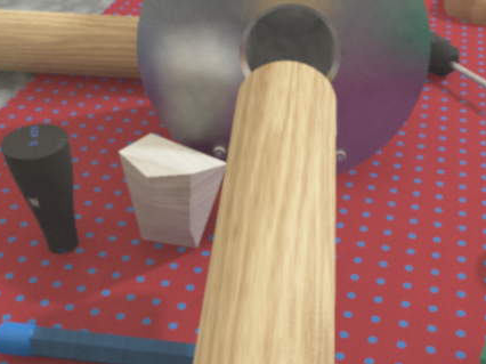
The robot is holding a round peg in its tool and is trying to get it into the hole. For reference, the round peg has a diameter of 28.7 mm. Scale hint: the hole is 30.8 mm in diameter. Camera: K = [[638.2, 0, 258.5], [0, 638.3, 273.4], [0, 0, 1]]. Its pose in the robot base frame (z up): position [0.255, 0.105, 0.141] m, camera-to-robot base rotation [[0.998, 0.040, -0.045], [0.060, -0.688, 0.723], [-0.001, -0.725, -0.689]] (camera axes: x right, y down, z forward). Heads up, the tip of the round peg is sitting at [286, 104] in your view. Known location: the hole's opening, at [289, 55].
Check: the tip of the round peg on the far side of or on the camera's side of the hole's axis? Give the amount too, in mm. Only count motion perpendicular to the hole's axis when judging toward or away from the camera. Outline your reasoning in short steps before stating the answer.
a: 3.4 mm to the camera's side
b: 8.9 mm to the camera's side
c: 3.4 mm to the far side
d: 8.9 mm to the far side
Tip at [286, 104], hole at [289, 55]
Gap along the axis ≈ 40.1 mm
Pushed straight in, it lands at [289, 45]
Its miss has a component of 9.6 px towards the camera
Scale that way ≈ 2.85 px/mm
Offset = 9.6 / 2.85 = 3.4 mm
Answer: a
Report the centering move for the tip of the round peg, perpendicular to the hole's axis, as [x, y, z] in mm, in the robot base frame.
[0.1, 0.0, -3.4]
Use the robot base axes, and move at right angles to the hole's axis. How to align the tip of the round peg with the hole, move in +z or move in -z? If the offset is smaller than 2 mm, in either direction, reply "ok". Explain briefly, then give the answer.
Move right ≈ 0.2 mm, along [1.00, 0.00, -0.02]
Move away from the camera ≈ 3.4 mm, along [-0.02, 0.00, -1.00]
z: 0.2 × -0.02 + 3.4 × -1.0 = -3.4 mm
Answer: -z
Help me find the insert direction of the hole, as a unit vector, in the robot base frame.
[0.00, 1.00, 0.00]
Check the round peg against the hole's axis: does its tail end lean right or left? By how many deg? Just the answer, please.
1 deg left
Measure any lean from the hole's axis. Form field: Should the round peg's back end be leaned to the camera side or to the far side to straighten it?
The back end should be leaned 8° to the camera side.
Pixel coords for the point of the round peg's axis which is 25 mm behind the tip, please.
[281, 161]
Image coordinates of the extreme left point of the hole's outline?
[244, 53]
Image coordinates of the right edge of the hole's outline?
[335, 57]
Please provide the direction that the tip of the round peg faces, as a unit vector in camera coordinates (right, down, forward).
[0.08, -0.78, 0.63]
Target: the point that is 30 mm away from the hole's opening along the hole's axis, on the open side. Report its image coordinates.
[287, 98]
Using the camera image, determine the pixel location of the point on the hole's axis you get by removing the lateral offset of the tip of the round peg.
[286, 115]
